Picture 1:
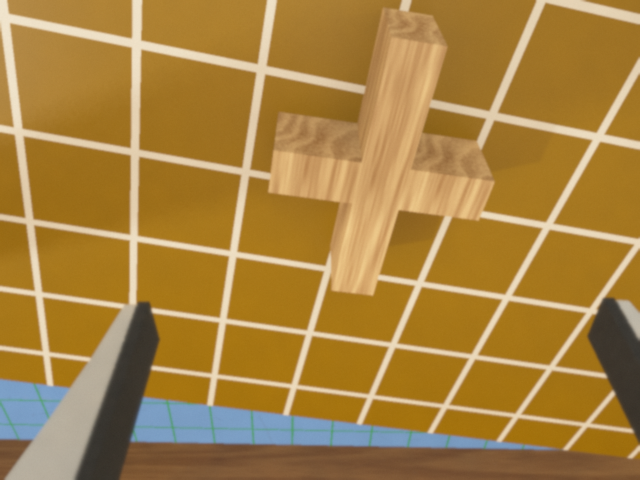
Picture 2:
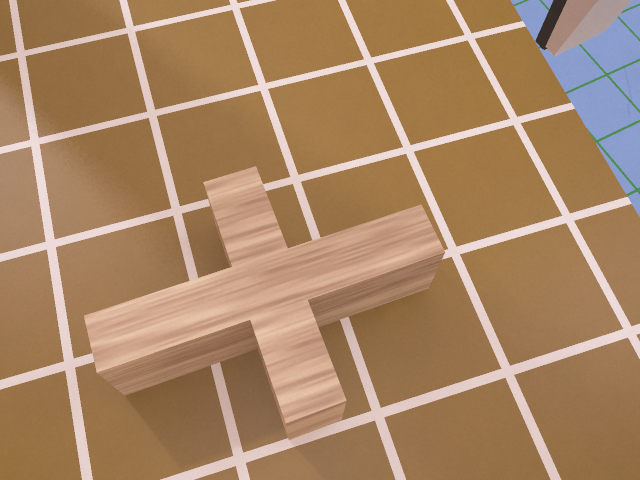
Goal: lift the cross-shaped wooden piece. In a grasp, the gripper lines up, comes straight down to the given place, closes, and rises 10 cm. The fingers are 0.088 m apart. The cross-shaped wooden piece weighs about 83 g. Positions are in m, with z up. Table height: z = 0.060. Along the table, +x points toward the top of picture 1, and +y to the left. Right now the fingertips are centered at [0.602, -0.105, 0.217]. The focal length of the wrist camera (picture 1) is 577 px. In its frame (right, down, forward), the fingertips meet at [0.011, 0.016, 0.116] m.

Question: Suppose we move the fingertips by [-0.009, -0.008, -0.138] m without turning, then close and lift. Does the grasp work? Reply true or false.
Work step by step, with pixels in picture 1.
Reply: Open fingertips: [255, 85] and [476, 82]
Their height above the table: 0.019 m
Way in: clear.
The fingers overlap it by 0.016 m from their tips.
Width at the pads: 0.020 m
Once gripped, the pads press on it head-on.
Weight: about 83 g
Center of mass: [377, 165], 0.039 m horizontally from the middle of where it's gripped
The pads can hold that.
Answer: true

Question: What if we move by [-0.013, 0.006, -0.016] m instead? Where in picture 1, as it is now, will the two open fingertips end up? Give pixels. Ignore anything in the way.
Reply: [156, 309] and [528, 306]

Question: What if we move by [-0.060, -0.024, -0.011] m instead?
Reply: [288, 440] and [602, 438]
